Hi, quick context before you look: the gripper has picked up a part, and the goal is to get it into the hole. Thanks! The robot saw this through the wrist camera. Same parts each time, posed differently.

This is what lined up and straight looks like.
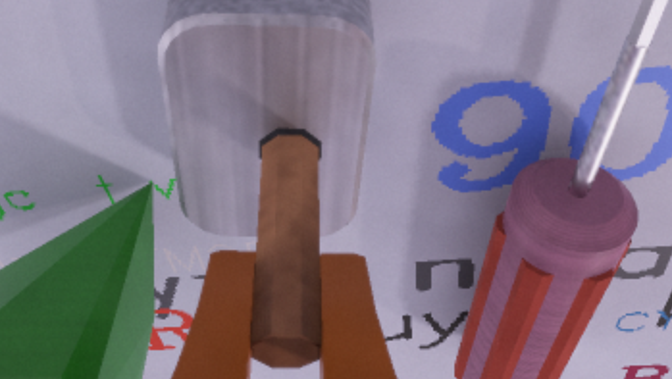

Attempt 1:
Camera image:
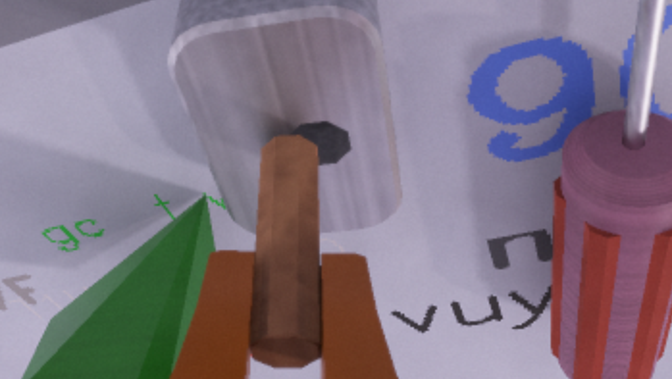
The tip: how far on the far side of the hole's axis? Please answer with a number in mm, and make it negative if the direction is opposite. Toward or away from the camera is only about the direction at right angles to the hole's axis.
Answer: 1
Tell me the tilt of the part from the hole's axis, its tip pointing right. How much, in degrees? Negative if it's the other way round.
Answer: 0
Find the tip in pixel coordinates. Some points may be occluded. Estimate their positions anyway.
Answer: [290, 153]
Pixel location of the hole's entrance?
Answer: [318, 144]
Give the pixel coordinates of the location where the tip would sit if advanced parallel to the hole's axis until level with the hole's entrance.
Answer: [290, 146]
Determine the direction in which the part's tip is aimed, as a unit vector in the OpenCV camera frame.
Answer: [0.02, -0.73, 0.69]

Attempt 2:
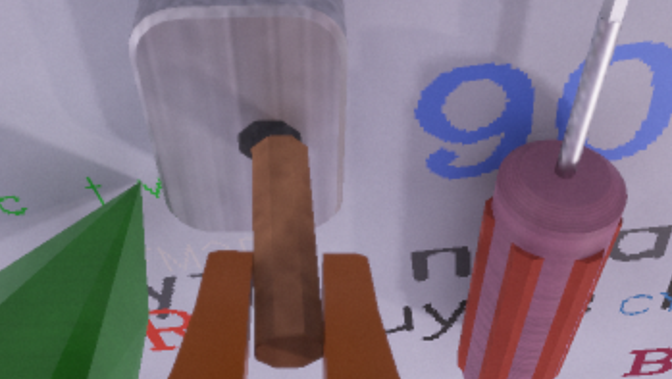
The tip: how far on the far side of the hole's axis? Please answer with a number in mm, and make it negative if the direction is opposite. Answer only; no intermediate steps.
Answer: 1
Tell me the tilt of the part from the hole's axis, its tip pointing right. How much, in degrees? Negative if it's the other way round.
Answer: -3
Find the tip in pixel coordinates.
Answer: [279, 153]
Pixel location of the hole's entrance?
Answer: [269, 142]
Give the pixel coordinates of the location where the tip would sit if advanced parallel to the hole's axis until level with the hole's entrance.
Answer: [279, 147]
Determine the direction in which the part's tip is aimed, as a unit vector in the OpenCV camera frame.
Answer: [-0.04, -0.72, 0.69]
